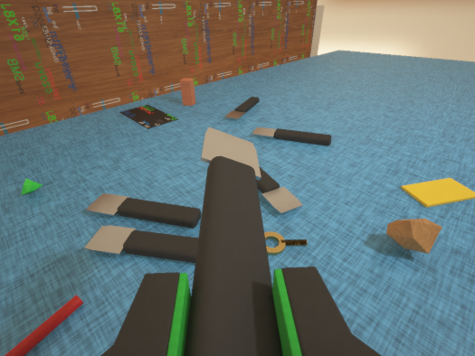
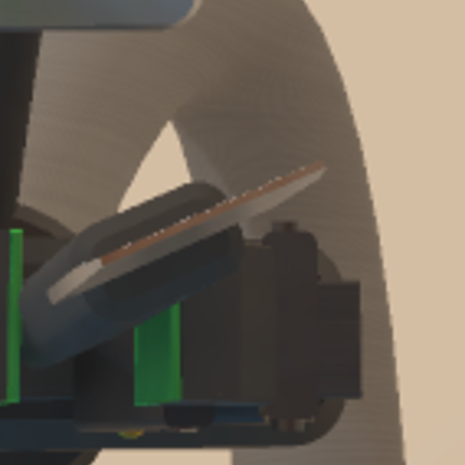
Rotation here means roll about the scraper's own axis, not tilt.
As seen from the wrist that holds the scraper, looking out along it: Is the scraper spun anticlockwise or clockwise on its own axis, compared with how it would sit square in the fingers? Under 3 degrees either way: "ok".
clockwise
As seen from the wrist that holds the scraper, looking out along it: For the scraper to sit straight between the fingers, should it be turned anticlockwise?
yes
